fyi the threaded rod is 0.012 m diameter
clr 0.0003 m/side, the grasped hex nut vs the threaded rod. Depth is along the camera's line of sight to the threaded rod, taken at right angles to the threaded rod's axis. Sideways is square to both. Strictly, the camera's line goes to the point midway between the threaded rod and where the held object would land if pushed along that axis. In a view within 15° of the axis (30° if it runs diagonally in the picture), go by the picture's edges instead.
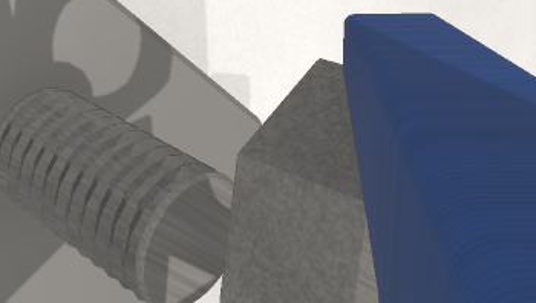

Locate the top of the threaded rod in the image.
(195, 243)
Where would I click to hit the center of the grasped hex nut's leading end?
(298, 194)
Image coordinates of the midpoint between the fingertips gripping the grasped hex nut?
(381, 191)
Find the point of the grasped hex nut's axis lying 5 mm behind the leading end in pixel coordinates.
(354, 216)
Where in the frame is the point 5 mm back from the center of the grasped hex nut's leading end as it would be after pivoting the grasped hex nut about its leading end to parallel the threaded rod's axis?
(350, 220)
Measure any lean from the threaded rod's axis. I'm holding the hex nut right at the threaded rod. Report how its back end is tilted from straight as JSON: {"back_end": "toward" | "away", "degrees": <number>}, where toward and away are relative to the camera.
{"back_end": "away", "degrees": 5}
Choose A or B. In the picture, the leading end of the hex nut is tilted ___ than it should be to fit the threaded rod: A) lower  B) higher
A
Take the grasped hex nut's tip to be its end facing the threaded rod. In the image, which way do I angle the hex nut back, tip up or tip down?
Tip up
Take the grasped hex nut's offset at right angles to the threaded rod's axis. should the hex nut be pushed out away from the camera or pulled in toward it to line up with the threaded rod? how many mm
pulled in toward the camera, 1.2 mm
